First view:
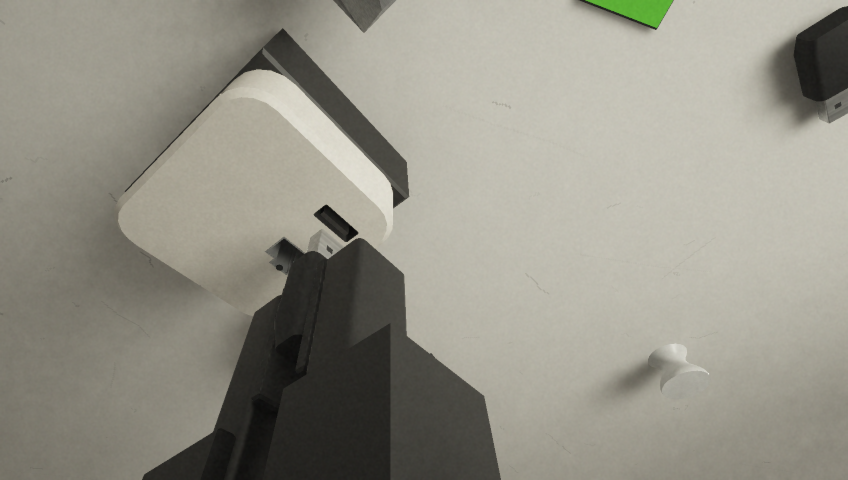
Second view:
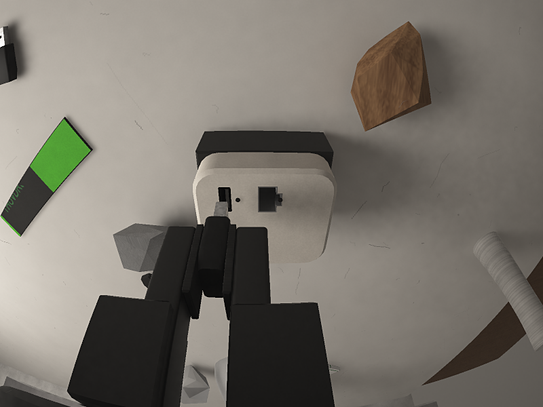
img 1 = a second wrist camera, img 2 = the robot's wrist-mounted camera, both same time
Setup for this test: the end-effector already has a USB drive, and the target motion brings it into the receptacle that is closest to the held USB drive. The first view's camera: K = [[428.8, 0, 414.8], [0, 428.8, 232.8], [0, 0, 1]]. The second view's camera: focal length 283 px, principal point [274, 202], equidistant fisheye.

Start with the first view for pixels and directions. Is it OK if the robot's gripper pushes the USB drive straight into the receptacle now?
Yes. It's lined up and straight, so slide it straight in.
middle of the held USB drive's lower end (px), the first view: [333, 246]
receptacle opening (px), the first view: [336, 224]
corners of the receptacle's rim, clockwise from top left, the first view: [312, 214], [326, 203], [359, 233], [346, 243]
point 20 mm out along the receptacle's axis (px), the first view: [328, 271]
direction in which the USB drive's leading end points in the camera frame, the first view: [-0.05, -0.58, 0.81]
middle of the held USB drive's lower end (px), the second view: [222, 213]
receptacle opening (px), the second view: [225, 199]
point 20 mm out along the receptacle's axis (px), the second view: [220, 230]
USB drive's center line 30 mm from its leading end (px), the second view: [214, 271]
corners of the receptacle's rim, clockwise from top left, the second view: [217, 187], [230, 187], [232, 211], [220, 211]
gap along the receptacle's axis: 10.0 mm
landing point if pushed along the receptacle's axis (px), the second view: [225, 199]
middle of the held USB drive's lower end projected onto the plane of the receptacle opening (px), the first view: [337, 224]
